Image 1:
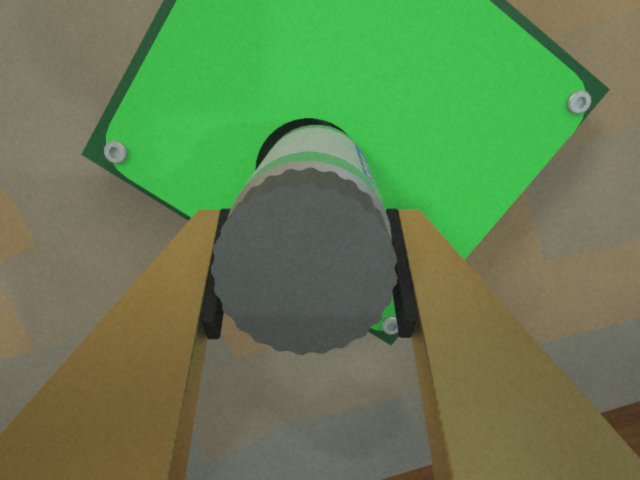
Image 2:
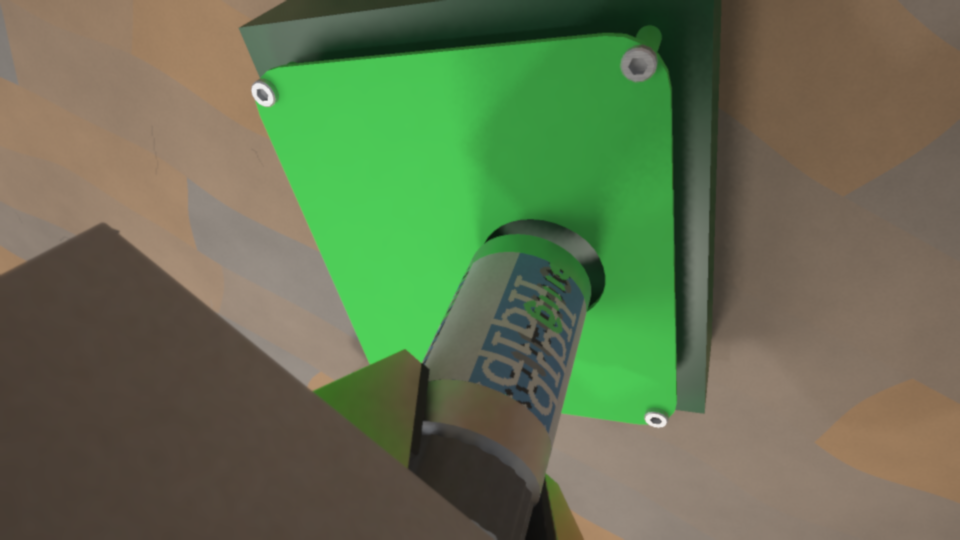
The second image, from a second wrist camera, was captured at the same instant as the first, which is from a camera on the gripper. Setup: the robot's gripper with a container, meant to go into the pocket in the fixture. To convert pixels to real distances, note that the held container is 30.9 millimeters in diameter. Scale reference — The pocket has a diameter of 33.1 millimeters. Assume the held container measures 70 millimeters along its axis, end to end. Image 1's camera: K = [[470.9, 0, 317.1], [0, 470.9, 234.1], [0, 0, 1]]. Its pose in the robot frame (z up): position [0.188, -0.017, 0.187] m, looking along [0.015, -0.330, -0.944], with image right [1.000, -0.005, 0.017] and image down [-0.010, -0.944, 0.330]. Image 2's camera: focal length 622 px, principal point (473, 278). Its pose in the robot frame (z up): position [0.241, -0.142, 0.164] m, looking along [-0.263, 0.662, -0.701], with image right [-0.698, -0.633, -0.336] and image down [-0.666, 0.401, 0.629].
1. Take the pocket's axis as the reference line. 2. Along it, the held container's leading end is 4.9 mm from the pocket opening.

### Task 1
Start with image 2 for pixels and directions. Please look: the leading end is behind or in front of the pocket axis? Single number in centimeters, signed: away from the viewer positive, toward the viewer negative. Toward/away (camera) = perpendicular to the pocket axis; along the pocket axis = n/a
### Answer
-0.12
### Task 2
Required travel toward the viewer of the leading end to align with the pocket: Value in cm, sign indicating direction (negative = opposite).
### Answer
-0.12
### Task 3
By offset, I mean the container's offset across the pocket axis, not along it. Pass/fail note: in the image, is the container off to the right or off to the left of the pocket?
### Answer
Off to the left
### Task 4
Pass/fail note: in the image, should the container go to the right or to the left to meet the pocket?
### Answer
To the right
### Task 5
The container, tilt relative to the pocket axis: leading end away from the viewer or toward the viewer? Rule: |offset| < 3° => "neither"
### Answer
neither
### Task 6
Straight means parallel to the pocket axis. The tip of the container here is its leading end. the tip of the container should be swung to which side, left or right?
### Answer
right
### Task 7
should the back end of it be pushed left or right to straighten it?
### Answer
left
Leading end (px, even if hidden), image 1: (316, 177)
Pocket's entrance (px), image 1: (309, 173)
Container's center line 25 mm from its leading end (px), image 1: (313, 199)
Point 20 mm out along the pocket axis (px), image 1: (309, 188)
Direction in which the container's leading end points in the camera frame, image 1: [0.03, -0.34, 0.94]
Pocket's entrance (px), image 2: (541, 272)
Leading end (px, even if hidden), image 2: (530, 278)
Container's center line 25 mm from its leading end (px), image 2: (504, 351)
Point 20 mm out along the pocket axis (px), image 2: (519, 325)
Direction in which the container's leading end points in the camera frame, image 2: [0.30, -0.65, 0.69]
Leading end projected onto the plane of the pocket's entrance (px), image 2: (535, 266)
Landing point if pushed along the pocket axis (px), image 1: (316, 173)
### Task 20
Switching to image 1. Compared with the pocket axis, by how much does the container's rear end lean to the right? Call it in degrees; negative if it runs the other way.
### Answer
-2.5
